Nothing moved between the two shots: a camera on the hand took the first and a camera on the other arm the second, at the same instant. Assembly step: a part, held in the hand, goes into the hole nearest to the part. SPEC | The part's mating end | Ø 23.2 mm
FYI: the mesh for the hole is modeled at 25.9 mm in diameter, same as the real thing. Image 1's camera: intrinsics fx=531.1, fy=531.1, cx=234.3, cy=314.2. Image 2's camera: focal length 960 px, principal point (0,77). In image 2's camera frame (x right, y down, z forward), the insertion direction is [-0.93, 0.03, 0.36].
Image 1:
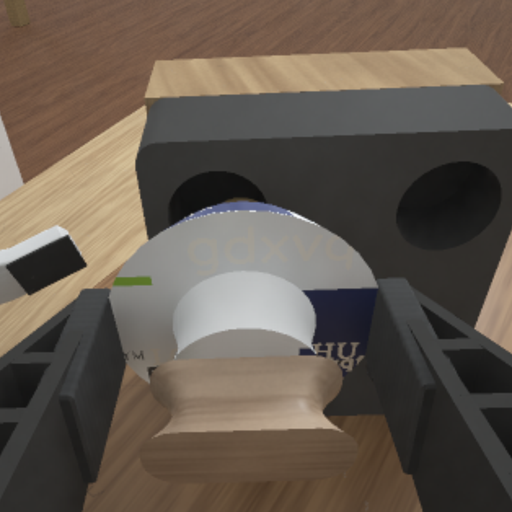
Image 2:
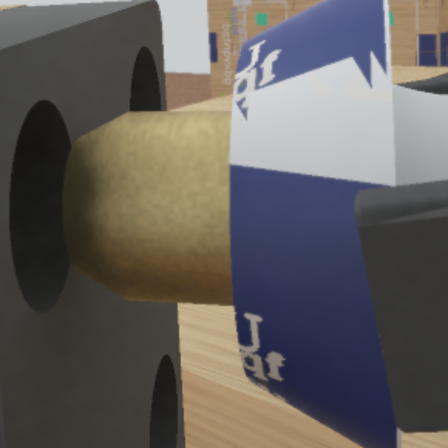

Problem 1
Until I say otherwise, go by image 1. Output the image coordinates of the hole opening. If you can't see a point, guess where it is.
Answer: (218,217)
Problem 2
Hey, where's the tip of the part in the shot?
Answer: (240,227)
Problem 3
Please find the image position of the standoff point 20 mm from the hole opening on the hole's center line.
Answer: (217,265)
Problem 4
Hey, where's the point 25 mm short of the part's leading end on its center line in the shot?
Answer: (242,291)
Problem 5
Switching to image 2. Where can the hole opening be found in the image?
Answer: (46,205)
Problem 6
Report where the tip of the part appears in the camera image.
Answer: (82,203)
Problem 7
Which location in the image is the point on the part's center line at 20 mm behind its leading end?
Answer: (243,207)
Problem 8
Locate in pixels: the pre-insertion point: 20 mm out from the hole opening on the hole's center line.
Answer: (211,208)
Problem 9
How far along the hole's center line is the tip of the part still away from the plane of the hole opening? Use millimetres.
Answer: 2.9 mm
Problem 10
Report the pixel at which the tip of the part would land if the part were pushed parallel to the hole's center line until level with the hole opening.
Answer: (60,203)
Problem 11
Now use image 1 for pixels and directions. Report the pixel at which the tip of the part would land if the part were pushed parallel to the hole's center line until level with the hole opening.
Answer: (240,220)
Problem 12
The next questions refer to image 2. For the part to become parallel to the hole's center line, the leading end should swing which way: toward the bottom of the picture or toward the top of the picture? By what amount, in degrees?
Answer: 0.0°
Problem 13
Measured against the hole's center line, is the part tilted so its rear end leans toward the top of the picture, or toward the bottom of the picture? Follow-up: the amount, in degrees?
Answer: 0.0°
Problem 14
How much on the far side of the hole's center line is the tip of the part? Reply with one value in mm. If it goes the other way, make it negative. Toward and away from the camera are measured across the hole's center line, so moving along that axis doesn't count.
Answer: +5.7
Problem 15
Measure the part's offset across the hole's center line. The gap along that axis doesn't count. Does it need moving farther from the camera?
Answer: No.
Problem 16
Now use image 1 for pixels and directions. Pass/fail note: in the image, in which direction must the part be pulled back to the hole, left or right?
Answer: Left
